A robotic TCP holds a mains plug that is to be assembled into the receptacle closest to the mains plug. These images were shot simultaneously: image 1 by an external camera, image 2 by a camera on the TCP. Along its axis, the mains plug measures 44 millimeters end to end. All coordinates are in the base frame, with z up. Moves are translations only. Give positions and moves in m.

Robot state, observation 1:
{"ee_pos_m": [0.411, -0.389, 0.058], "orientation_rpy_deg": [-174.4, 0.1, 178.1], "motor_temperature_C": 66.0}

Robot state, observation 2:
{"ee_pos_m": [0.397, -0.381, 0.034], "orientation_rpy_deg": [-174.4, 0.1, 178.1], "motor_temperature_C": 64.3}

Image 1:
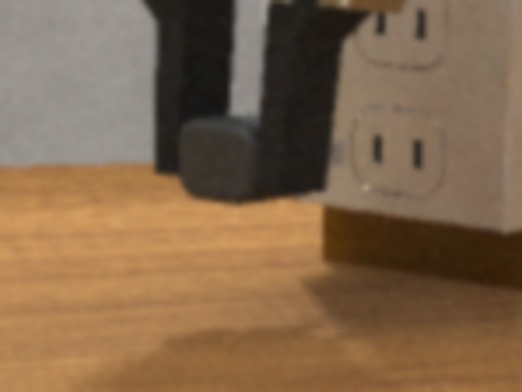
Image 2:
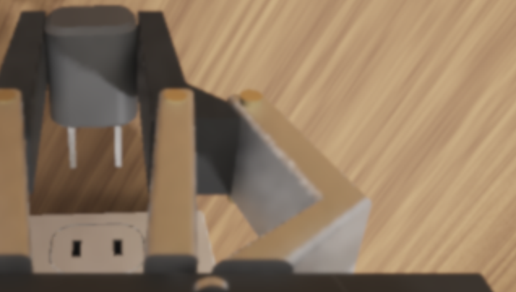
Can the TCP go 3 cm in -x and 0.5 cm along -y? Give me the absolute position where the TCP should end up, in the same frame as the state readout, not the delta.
[0.367, -0.386, 0.034]
